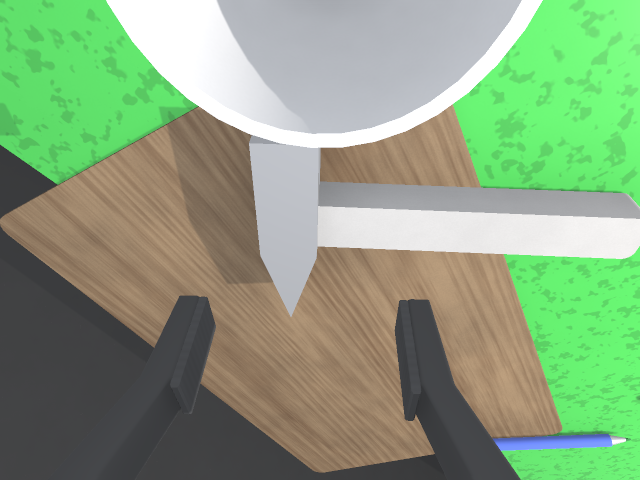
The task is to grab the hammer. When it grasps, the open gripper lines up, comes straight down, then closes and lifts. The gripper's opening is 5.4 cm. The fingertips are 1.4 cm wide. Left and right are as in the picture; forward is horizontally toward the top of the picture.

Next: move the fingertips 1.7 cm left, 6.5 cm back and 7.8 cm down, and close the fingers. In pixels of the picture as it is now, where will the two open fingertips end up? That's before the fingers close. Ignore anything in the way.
(235, 275) and (336, 277)

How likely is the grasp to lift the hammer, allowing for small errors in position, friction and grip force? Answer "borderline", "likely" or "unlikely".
unlikely

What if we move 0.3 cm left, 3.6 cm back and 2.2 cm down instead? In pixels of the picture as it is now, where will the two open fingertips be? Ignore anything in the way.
(233, 326) and (372, 328)

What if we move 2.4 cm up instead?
(190, 384) and (405, 390)

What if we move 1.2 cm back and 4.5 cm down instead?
(244, 241) and (381, 243)

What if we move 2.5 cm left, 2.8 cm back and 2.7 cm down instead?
(176, 301) and (315, 303)

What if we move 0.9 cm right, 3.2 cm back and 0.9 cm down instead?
(259, 351) and (410, 354)

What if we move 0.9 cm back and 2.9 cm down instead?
(235, 266) and (385, 268)

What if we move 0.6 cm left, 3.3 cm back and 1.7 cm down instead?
(223, 331) and (366, 334)

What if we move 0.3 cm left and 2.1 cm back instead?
(213, 353) and (378, 356)
